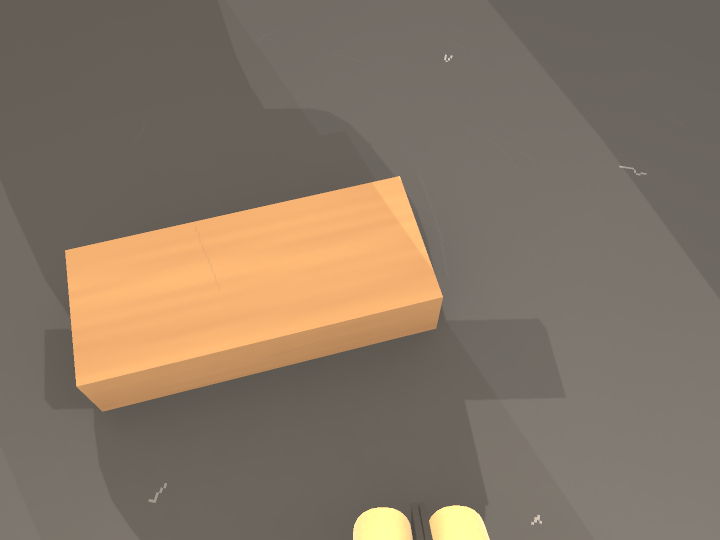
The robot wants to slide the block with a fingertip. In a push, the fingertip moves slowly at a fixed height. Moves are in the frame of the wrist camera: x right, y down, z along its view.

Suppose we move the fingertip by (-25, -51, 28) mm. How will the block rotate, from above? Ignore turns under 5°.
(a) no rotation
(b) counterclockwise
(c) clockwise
b
